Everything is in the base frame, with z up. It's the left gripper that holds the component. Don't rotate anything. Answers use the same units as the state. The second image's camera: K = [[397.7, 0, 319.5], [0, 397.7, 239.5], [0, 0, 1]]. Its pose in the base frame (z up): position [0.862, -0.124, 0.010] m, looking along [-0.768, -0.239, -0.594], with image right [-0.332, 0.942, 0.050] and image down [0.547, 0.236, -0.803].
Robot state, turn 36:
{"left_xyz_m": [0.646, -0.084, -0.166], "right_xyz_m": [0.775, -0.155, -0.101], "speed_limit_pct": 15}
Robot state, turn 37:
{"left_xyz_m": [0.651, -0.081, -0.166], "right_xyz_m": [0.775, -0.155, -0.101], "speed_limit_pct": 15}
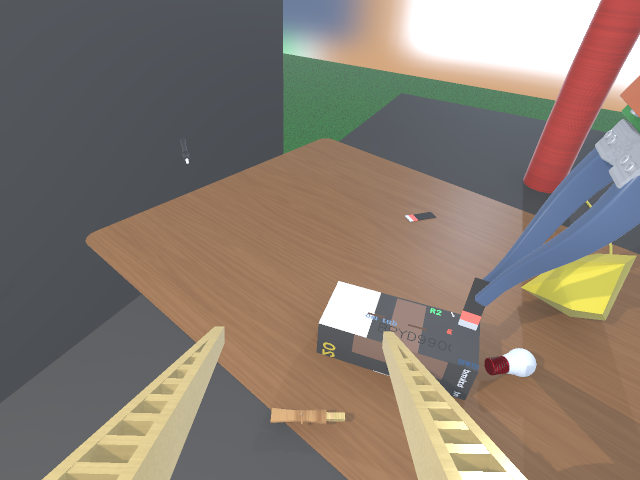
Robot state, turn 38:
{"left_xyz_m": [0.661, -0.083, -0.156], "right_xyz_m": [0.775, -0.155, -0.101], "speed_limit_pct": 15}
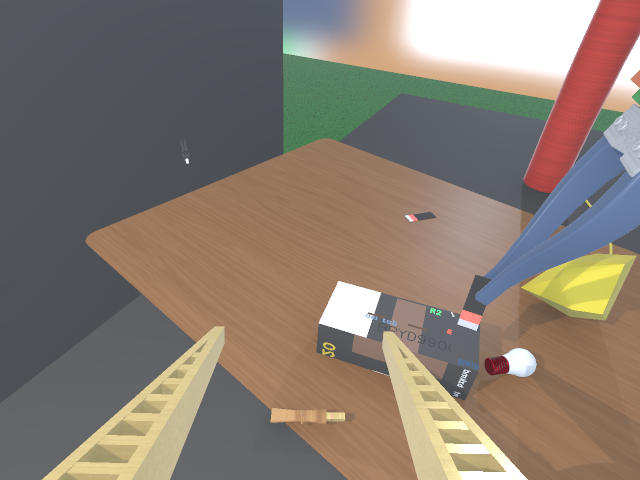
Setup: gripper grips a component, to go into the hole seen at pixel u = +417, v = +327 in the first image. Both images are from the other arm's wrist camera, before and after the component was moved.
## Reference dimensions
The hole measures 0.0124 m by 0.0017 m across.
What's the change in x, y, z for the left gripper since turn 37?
[0.010, -0.002, 0.010]

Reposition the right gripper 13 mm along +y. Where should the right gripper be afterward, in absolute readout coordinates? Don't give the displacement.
[0.775, -0.142, -0.101]
